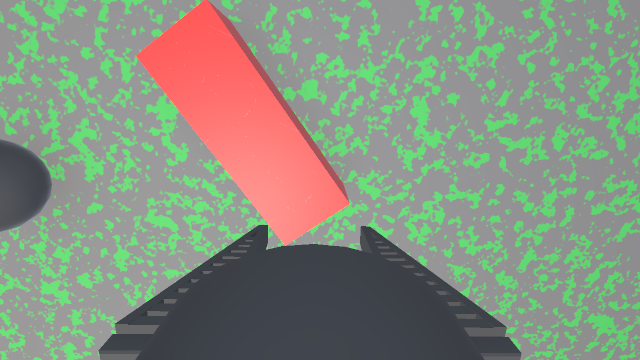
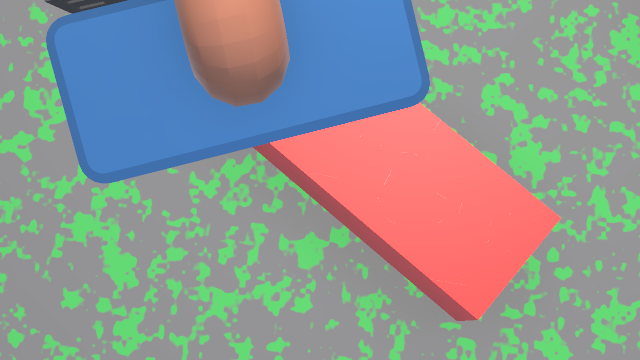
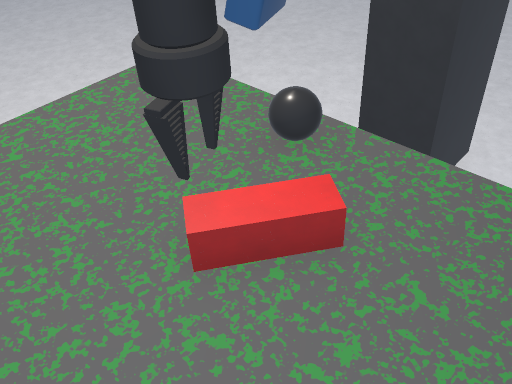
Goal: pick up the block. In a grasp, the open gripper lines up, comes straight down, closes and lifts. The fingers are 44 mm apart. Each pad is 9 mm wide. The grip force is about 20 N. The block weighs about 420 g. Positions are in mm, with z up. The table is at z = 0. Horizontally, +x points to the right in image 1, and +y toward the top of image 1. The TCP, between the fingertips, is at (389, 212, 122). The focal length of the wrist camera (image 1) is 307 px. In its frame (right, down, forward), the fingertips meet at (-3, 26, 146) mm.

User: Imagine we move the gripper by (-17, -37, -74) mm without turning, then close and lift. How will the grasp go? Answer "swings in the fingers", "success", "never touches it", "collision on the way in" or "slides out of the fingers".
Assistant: slides out of the fingers

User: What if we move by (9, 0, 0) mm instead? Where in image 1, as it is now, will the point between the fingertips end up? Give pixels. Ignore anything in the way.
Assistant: (332, 234)

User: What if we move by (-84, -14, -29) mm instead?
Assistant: (168, 235)
